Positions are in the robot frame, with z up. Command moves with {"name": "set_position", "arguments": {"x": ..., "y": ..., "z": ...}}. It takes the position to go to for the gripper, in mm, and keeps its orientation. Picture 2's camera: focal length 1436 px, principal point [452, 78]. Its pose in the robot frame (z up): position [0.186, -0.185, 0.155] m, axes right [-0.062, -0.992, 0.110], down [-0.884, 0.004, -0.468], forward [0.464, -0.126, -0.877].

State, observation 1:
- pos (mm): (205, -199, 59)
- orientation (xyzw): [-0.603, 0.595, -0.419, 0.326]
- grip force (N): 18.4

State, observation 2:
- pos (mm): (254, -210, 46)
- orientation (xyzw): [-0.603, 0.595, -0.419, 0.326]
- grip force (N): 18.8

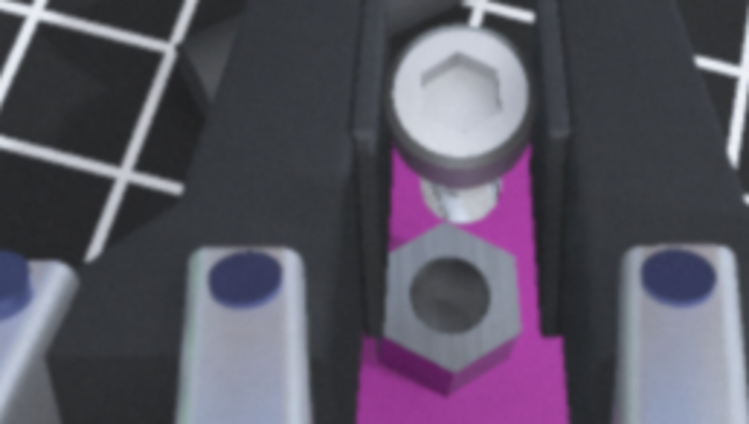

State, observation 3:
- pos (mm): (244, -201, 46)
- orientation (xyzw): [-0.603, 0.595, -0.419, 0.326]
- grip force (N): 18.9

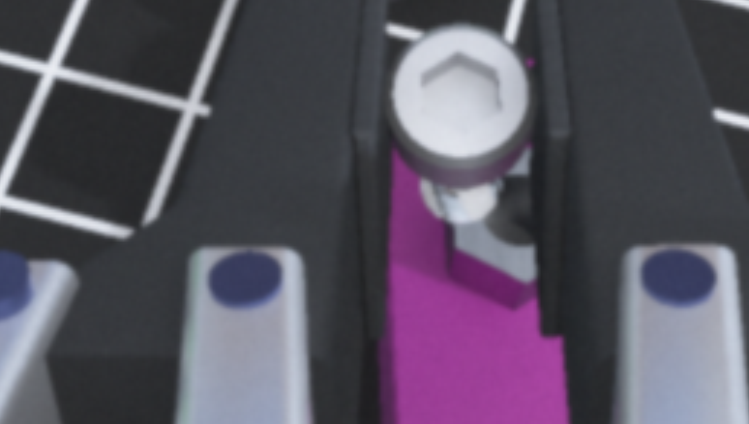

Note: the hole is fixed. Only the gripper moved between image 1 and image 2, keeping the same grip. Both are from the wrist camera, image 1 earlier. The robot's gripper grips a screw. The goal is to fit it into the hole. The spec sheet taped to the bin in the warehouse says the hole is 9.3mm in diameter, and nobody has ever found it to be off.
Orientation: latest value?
[-0.603, 0.595, -0.419, 0.326]
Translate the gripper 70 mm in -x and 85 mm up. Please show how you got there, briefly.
Now at (244, -201, 46)
Move by (-70, 0, 85)
x: 244 - 70 = 174
y: -201 + 0 = -201
z: 46 + 85 = 131
So: {"name": "set_position", "arguments": {"x": 174, "y": -201, "z": 131}}
